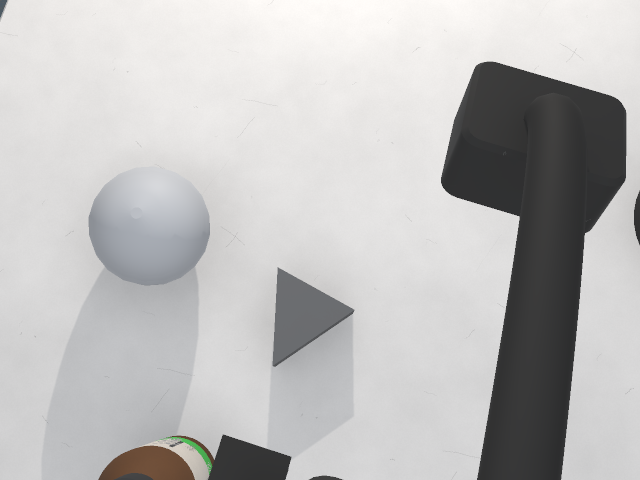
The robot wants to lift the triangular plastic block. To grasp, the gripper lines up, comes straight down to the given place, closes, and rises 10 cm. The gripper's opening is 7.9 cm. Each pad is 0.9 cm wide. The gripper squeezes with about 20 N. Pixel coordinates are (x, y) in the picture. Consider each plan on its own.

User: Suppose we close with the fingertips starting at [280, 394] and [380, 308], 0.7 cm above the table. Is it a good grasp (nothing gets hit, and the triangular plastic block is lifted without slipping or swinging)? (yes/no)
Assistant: no

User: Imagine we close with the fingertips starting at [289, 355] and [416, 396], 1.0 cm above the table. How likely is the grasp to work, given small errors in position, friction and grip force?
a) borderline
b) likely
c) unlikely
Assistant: c
